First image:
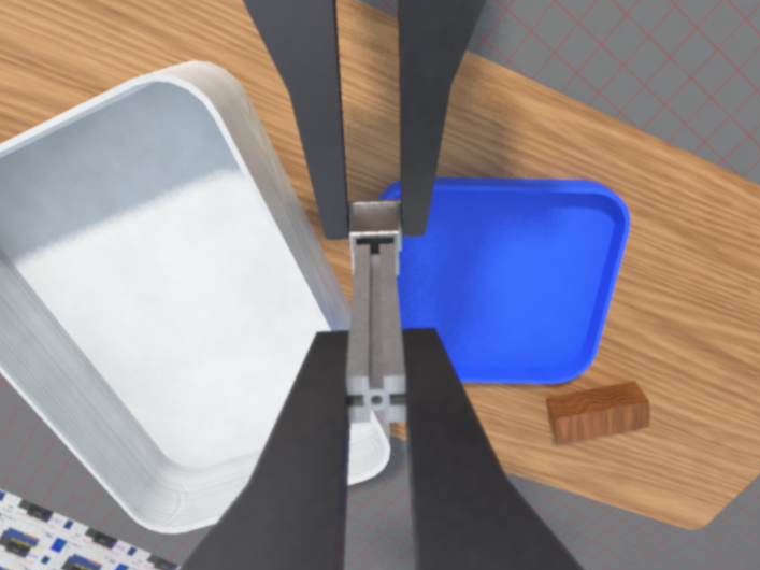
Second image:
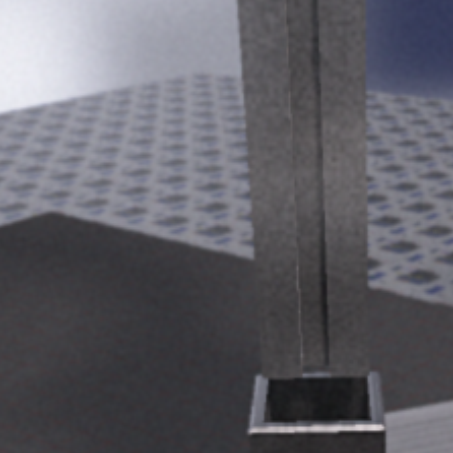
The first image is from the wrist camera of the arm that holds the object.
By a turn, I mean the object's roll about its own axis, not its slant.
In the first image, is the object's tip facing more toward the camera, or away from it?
Away
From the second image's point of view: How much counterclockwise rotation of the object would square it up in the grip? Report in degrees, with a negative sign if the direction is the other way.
0
